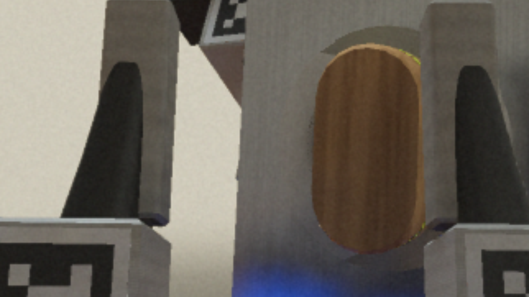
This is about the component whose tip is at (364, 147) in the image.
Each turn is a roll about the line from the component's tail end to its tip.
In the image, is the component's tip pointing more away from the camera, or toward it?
Toward
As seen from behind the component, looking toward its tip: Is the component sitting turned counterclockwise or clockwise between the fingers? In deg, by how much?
6.4° counterclockwise
